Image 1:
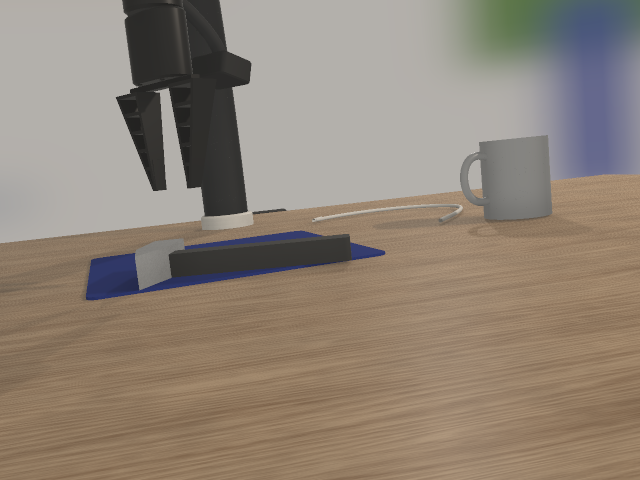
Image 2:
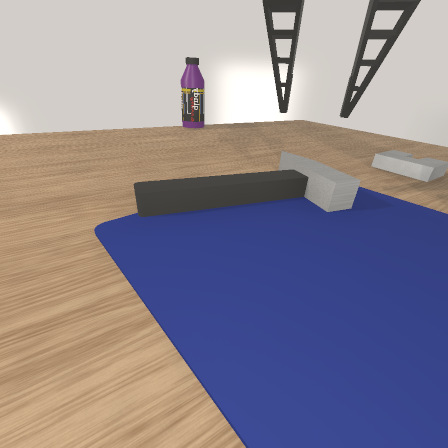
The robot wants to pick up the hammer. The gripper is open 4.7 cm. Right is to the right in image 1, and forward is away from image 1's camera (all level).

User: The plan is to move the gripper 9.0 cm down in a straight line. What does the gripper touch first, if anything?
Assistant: The hammer
